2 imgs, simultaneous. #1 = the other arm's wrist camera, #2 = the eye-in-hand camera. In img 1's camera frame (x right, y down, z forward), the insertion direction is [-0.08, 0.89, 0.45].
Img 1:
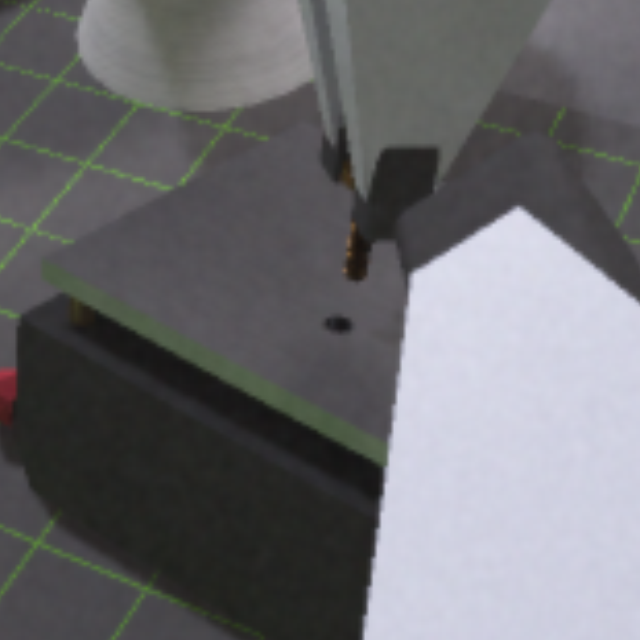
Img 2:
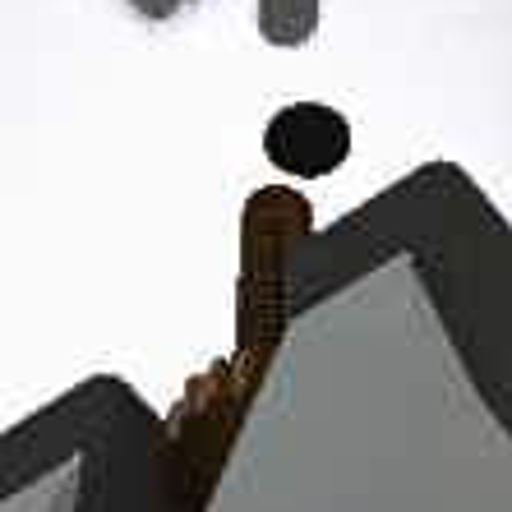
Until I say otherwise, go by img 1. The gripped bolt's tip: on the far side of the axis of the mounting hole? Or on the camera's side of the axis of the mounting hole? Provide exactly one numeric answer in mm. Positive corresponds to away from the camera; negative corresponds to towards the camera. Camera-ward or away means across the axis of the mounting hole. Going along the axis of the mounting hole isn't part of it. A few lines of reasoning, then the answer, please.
Img 1: leading end at (355, 276), mounting hole at (338, 324)
Img 2: leading end at (277, 212), mounting hole at (307, 140)
Let g be the gap along the axis, d the offset away from img 1's camera, and s the offset to the right in img 1
s ≈ 1.5 mm
In img 1 it looks 8.6 mm out along the axis: 0.83 g + 0.55 d = 8.6
In img 2 it looks -1.6 mm across the axis (right is positive): -0.97 d - 0.26 s = -1.6
Solving: g = 9.5 mm, d = 1.2 mm
Answer: 1.2
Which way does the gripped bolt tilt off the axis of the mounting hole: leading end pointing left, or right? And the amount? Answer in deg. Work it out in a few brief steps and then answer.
Leading end at (355, 276)
10 mm back along its center line: (362, 225)
If it were straight, that would be at (362, 225)
The difference has a component of 0.0 px left
At about 5.98 px/mm, that's 0.0 / 5.98 = 0.0 mm
Its back end leans asin(0.0 / 10) = 0° that way
Answer: 0°
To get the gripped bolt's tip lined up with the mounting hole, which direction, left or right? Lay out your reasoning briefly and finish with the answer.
Leading end at (355, 276), mounting hole at (338, 324)
Gap along the axis ≈ 9.4 mm
Pushed straight in, it lands at (347, 321)
Its miss has a component of 8.4 px right
Scale that way ≈ 5.79 px/mm
Offset = 8.4 / 5.79 = 1.5 mm
Answer: left
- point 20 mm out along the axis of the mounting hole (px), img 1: (354, 225)
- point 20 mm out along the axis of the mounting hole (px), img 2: (308, 348)
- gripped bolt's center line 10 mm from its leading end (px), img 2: (274, 323)
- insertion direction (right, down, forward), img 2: [0.00, -0.42, 0.91]
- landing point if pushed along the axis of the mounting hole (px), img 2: (279, 124)
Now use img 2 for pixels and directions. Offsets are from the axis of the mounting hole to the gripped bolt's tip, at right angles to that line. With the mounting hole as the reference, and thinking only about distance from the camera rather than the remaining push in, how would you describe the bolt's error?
Closer to the camera than the target
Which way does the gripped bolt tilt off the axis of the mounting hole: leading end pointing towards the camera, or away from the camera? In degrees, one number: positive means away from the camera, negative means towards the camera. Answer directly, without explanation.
0
